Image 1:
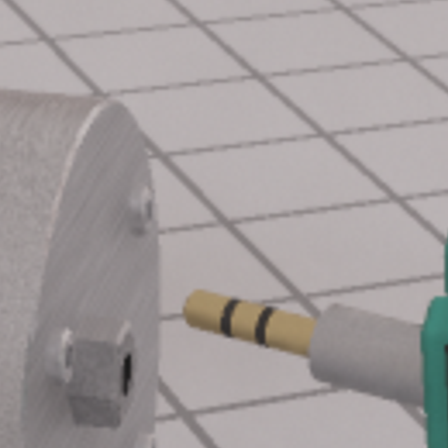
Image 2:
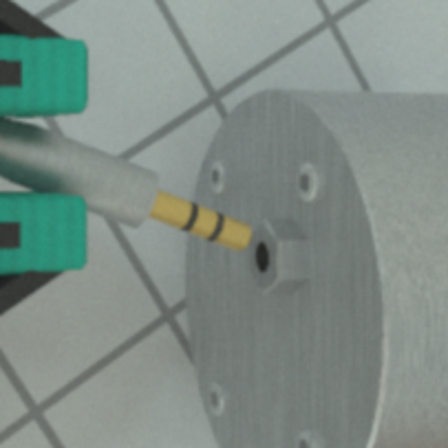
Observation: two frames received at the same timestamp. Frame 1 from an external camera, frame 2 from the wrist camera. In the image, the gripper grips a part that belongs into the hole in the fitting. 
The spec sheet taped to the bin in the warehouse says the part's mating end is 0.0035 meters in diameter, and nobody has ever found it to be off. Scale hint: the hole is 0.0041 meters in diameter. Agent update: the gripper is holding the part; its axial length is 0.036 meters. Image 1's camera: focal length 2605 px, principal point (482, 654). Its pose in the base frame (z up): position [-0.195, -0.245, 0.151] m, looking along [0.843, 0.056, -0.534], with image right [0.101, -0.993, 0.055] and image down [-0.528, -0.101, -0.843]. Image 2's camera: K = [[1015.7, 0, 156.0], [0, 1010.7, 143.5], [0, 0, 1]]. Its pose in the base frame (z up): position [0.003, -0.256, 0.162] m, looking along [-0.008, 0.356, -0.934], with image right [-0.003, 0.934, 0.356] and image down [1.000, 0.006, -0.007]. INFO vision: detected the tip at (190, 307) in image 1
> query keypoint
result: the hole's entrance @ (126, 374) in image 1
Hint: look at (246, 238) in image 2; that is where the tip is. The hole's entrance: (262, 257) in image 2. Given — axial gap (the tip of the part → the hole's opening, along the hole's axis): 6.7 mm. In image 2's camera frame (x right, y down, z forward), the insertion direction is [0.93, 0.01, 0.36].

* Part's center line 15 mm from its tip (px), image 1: (338, 345)
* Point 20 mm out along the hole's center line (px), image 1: (341, 395)
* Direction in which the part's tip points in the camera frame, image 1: [-0.90, -0.27, 0.35]
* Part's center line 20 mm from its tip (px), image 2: (97, 181)
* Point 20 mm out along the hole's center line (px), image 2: (116, 262)
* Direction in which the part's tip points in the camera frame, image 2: [0.87, 0.36, 0.34]
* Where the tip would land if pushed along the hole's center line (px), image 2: (296, 237)
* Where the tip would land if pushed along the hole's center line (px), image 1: (116, 300)
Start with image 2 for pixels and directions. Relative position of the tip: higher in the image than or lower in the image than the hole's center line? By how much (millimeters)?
Higher, 2 mm
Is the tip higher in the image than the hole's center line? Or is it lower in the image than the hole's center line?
Higher
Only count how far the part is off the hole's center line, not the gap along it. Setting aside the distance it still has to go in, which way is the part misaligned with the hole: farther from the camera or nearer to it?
Nearer
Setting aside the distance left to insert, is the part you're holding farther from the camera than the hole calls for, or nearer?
Nearer
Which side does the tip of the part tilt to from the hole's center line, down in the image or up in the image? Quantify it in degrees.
Down, 20.2 degrees
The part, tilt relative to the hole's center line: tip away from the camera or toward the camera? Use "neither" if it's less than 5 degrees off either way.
neither
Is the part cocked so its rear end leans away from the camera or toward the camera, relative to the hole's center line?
Toward
